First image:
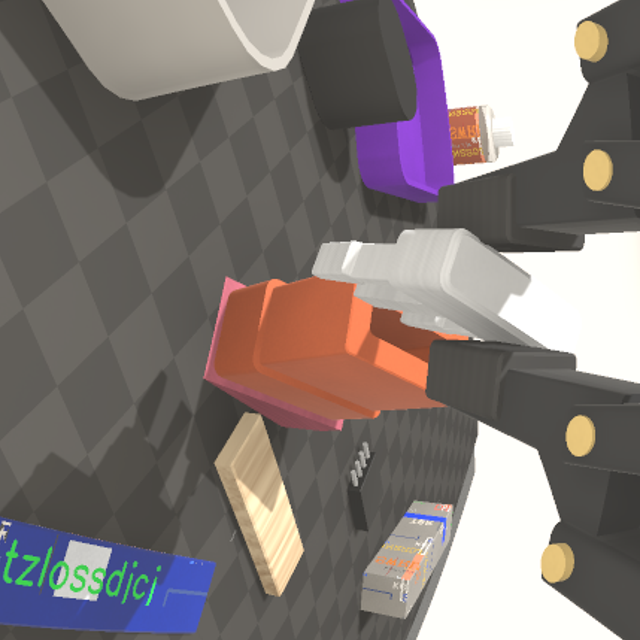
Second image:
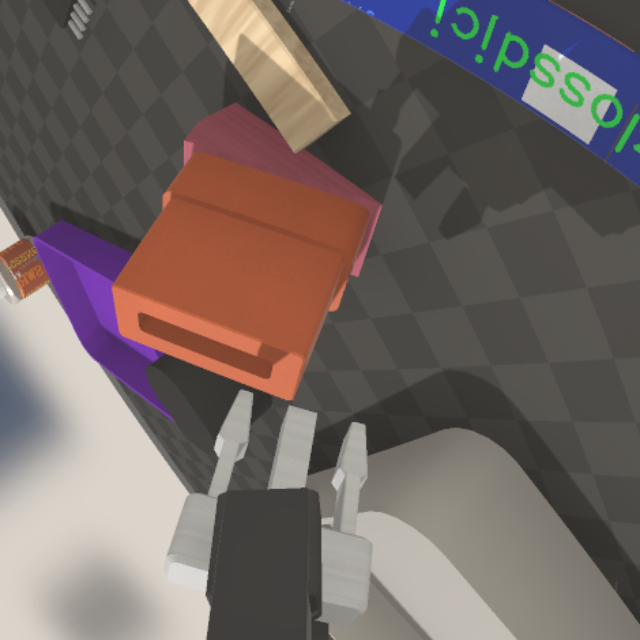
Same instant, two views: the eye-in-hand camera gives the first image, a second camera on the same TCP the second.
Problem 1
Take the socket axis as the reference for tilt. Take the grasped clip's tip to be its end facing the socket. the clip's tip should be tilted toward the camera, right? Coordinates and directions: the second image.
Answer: yes
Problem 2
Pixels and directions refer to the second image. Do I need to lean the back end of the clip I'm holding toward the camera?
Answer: No.
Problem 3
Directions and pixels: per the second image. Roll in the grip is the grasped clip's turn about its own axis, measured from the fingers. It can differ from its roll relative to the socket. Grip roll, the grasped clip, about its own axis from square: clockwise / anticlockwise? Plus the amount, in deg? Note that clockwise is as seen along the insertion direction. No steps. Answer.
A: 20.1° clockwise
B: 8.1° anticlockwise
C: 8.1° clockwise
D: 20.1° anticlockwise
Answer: A
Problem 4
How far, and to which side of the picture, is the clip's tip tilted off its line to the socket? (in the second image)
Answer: 5.8° to the left
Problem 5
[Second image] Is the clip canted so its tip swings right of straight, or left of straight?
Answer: Left
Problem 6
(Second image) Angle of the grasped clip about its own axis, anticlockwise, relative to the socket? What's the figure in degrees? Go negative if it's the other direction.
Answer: -2.8
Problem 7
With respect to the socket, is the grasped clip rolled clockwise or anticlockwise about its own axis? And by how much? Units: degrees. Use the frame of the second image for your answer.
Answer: 2.8° clockwise
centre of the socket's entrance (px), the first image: [415, 338]
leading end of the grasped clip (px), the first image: [368, 285]
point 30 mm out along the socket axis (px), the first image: [524, 320]
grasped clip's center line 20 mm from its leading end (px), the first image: [430, 292]
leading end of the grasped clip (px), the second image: [299, 417]
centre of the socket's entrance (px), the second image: [203, 345]
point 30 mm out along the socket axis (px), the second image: [143, 462]
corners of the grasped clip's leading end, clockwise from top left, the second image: [239, 389], [366, 425], [356, 444], [233, 409]
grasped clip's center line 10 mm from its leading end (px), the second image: [292, 452]
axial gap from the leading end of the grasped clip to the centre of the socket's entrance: 7.0 mm
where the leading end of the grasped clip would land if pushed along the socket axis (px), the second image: [309, 391]
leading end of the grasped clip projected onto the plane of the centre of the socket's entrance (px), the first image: [344, 291]
